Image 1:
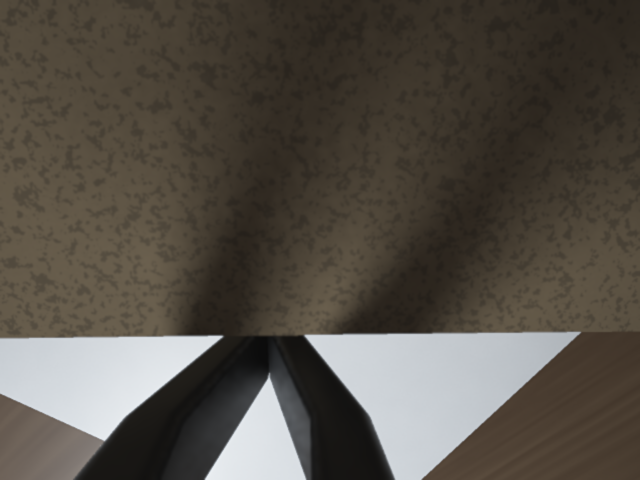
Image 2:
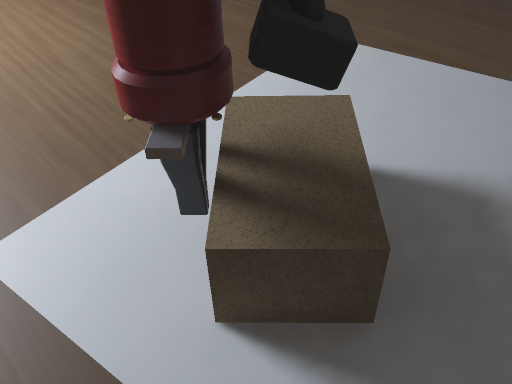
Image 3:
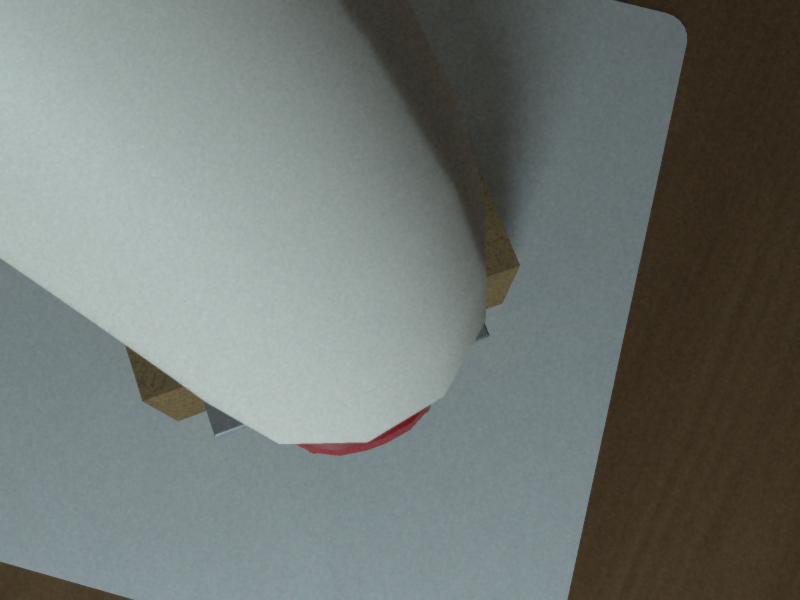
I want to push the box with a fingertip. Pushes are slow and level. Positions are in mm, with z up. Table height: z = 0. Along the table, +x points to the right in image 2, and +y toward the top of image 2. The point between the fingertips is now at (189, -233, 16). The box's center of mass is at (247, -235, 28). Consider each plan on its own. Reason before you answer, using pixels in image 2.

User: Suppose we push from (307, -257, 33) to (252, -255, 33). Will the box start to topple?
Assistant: Center of mass: (290, 194)
Path: (404, 210) to (301, 210)
The push is 33 mm up, and the edge of the base is 43 mm past the center of mass.
Tipping takes table friction over about 1.3, and most tables have less.
Answer: No

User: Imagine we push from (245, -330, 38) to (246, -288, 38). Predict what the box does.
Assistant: Center of mass: (290, 194)
Path: (299, 321) to (295, 249)
Looking along the push, its line passes 1 mm right of the center of mass.
That leaves almost no lever to turn it.
Answer: It slides along with almost no turn.

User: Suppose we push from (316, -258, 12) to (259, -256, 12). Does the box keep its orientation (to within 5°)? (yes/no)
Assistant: Center of mass: (290, 194)
Path: (412, 239) to (313, 239)
Looking along the push, its line passes 21 mm left of the center of mass.
Pushing on the left turns it clockwise.
Answer: no

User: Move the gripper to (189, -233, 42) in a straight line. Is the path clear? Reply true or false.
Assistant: Path of the gripper's tip: (194, 209) to (189, 176)
Height above the table: 16 mm to 42 mm
Nothing is in the way.
Answer: true

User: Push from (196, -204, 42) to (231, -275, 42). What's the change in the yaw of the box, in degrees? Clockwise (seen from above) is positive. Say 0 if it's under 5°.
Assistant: Center of mass: (290, 194)
Path: (206, 147) to (263, 226)
Looking along the push, its line passes 32 mm right of the center of mass.
Pushing on the right turns it counterclockwise.
Answer: -16

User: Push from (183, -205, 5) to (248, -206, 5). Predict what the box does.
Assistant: Center of mass: (290, 194)
Path: (192, 193) to (289, 192)
Looking along the push, its line passes 29 mm left of the center of mass.
Pushing on the left turns it clockwise.
Answer: It slides, and turns clockwise by about 20° (seen from above).

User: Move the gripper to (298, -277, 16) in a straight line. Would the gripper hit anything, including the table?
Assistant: Path of the gripper's tip: (194, 209) to (390, 261)
Height above the table: 16 mm to 16 mm
After 9 mm, a finger hits the box at (219, 150).
Answer: Yes.

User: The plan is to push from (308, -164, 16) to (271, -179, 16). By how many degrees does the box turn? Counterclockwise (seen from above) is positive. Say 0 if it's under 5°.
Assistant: Center of mass: (290, 194)
Path: (370, 141) to (319, 155)
Looking along the push, its line passes 42 mm right of the center of mass.
Pushing on the right turns it counterclockwise.
Answer: 15
